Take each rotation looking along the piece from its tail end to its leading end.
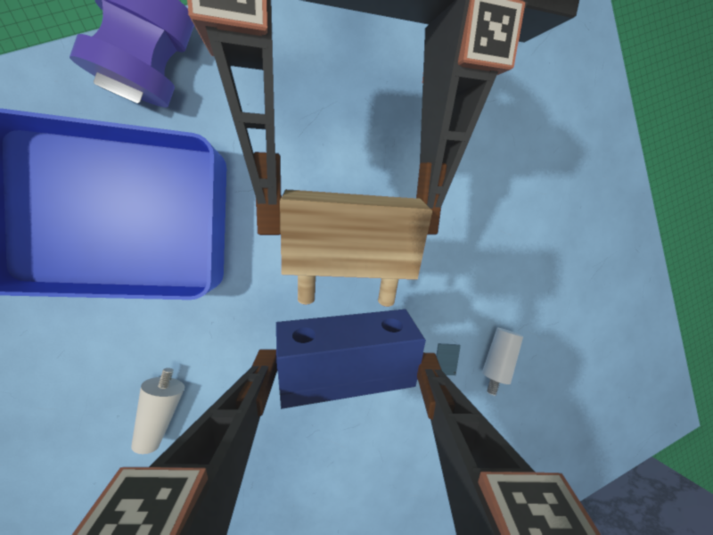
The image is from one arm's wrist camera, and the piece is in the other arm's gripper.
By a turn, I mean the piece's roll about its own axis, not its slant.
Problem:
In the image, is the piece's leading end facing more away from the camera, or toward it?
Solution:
Away
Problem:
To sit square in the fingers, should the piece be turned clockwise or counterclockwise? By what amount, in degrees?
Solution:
8.4° counterclockwise
